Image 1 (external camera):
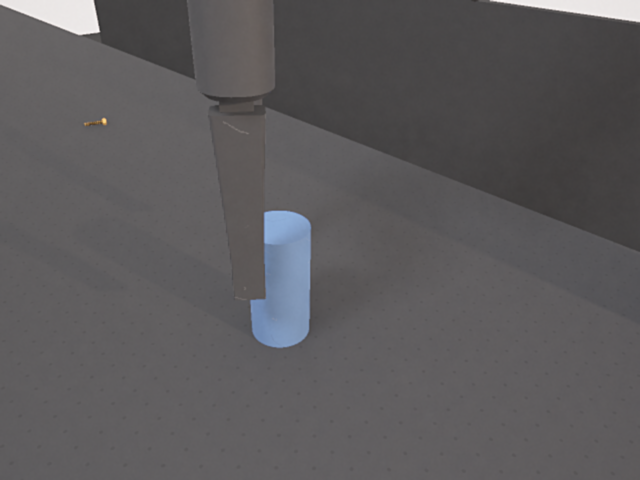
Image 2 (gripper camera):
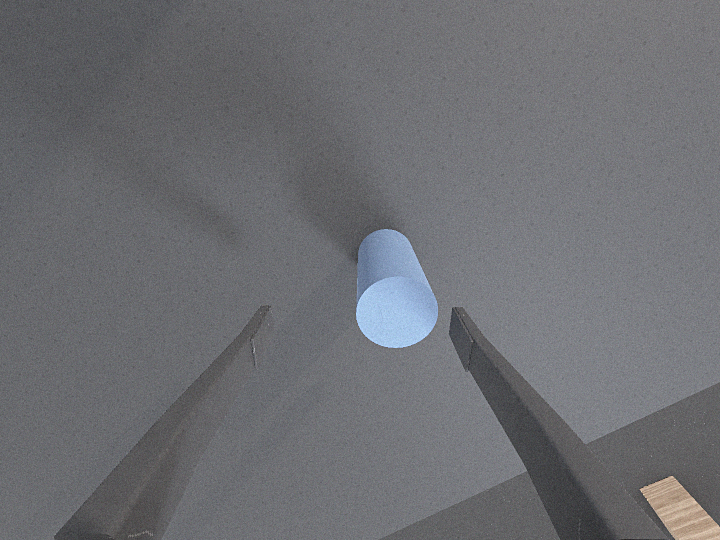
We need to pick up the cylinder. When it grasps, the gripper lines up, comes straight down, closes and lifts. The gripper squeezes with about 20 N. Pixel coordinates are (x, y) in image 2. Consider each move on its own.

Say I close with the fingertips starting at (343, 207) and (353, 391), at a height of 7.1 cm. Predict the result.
It slips out as the fingers close.

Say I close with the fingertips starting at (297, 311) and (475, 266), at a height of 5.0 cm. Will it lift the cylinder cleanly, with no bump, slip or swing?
Yes.

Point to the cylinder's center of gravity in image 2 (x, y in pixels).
(390, 279)
